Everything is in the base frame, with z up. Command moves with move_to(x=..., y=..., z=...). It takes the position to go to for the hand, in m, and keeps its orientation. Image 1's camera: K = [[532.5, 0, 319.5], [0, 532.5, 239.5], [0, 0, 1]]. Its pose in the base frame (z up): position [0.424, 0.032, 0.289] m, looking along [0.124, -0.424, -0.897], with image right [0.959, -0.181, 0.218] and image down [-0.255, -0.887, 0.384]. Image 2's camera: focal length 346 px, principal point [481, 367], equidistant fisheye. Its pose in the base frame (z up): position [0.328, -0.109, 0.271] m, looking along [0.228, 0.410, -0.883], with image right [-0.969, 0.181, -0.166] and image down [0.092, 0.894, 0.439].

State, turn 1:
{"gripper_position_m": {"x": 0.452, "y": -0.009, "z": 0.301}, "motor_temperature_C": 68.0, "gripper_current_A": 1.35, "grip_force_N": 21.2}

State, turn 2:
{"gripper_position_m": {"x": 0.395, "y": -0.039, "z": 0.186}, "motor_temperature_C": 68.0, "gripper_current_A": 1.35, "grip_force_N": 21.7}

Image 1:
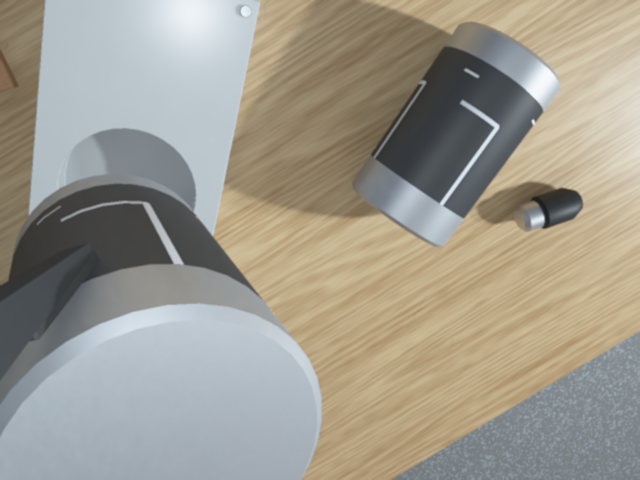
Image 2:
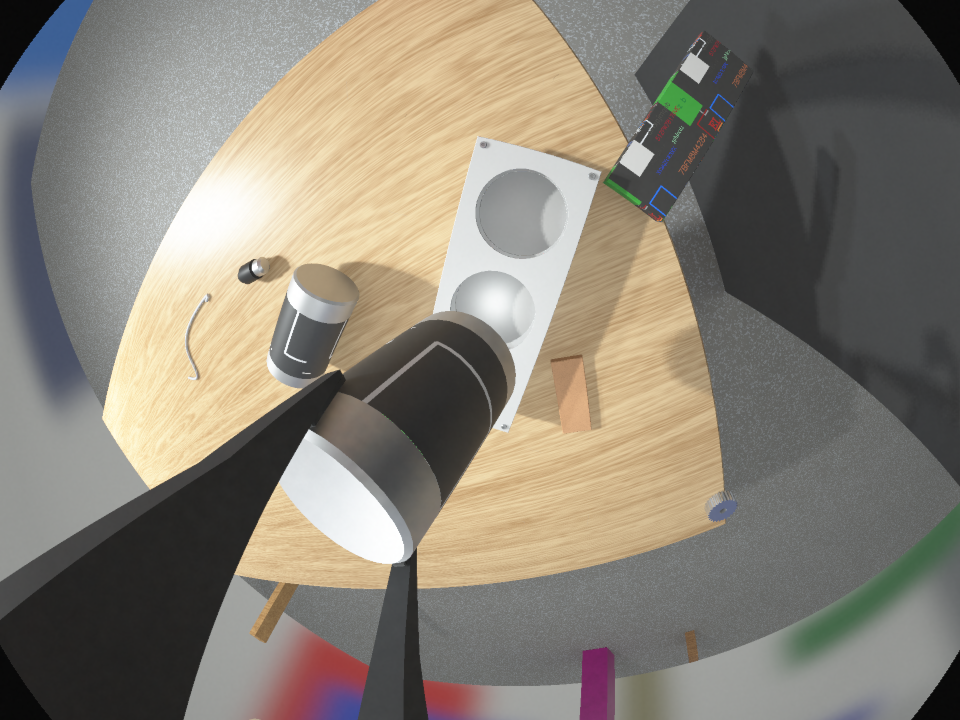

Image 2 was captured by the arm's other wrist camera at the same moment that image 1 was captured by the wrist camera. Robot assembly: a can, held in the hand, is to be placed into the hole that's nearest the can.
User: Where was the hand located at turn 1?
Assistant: {"x": 0.452, "y": -0.009, "z": 0.301}

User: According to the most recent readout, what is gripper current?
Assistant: 1.35 A

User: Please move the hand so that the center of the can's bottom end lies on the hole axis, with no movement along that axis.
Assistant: move_to(x=0.390, y=-0.041, z=0.186)

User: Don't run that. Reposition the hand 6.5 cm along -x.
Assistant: move_to(x=0.330, y=-0.039, z=0.186)
